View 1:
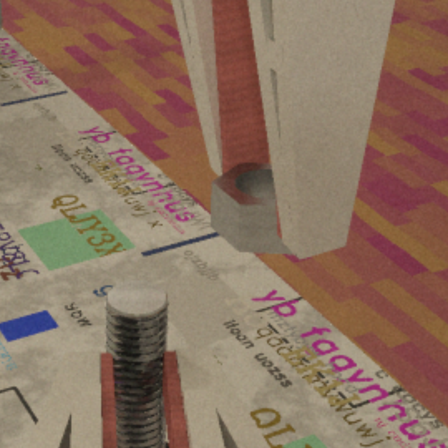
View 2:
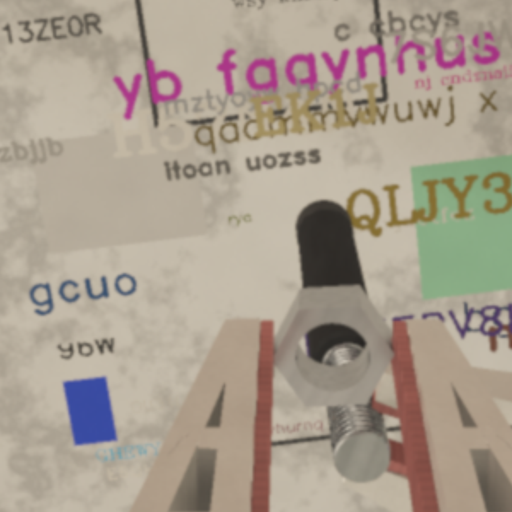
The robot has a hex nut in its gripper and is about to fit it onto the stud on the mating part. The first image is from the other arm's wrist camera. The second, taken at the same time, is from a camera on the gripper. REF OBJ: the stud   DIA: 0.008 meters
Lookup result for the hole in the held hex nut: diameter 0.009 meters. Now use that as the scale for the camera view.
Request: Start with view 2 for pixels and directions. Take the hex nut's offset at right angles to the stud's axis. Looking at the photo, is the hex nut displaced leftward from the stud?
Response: Yes
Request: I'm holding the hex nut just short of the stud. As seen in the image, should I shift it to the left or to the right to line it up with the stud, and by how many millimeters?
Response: To the right, 1.2 mm
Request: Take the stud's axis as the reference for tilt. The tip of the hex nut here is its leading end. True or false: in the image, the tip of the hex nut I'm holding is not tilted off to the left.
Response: True
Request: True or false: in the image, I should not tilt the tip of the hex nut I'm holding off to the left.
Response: False
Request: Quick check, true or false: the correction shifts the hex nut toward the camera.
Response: False
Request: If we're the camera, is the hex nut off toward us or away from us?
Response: toward us
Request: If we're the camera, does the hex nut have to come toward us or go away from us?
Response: away from us
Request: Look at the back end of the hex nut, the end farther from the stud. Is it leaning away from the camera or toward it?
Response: Toward it
